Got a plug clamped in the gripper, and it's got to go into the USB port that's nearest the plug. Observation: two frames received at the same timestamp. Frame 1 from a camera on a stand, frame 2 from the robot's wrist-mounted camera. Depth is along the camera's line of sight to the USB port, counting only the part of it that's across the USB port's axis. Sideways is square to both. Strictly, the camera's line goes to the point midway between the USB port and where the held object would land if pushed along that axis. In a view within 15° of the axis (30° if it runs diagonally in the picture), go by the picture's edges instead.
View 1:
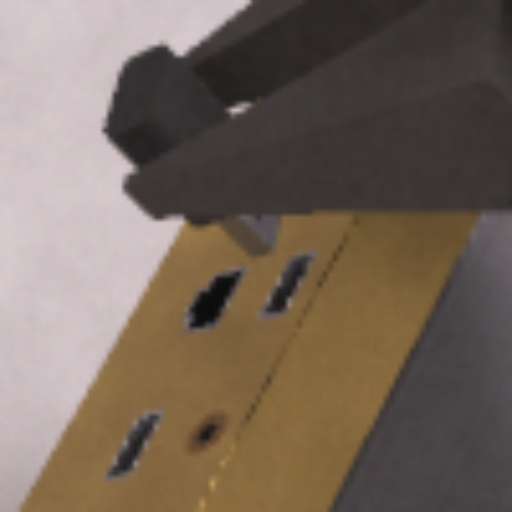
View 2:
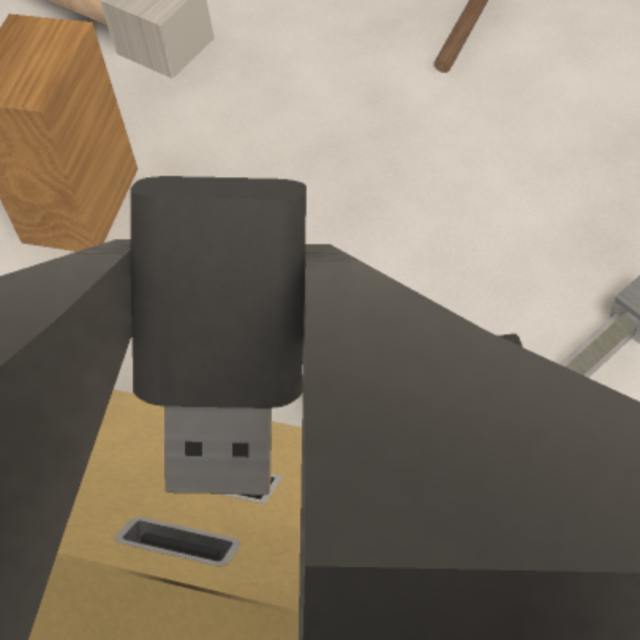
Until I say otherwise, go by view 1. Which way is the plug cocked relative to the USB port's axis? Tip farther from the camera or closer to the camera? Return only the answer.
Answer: farther

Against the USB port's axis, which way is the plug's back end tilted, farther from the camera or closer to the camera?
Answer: closer

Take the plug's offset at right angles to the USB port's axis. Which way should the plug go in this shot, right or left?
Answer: It should go left.

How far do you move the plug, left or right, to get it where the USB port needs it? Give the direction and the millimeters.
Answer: 4.0 mm left

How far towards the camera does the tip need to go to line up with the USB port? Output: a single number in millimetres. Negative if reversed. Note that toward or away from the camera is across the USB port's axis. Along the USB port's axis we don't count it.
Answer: 2.3

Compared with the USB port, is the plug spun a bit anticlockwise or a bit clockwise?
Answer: anticlockwise

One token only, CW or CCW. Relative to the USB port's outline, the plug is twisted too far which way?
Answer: CCW
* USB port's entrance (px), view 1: (288, 285)
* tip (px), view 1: (269, 229)
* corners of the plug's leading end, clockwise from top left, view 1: (265, 207), (287, 199), (274, 252), (252, 261)
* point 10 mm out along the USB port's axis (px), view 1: (250, 244)
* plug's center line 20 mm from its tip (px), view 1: (195, 152)
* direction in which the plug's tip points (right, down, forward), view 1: [0.57, 0.61, 0.55]
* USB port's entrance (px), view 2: (178, 540)
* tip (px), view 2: (218, 485)
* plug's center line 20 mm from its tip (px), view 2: (219, 322)
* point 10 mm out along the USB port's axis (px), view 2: (184, 462)
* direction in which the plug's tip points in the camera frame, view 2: [-0.03, 0.97, 0.25]
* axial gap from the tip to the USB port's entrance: 8.4 mm
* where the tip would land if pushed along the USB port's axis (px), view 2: (212, 551)
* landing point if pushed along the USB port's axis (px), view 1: (301, 263)

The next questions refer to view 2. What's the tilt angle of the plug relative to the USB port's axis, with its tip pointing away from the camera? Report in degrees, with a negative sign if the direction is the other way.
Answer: 3

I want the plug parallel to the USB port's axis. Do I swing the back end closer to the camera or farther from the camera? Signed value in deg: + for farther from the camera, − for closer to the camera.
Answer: 3
